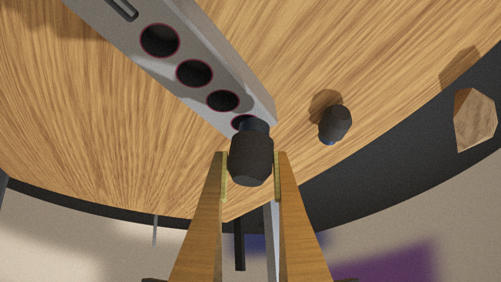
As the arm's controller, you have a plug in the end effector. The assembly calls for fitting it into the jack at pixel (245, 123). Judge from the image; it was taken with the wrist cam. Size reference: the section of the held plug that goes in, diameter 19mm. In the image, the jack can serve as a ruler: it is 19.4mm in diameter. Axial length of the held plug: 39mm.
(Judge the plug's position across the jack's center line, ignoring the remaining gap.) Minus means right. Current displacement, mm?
-6 mm
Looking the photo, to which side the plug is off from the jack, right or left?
Right
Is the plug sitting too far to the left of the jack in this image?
No
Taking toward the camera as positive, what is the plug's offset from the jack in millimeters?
12 mm
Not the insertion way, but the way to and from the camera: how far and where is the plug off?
12 mm too close to the camera
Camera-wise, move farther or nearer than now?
Farther
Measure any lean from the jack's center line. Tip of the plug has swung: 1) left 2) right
2
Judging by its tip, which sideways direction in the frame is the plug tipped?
Right
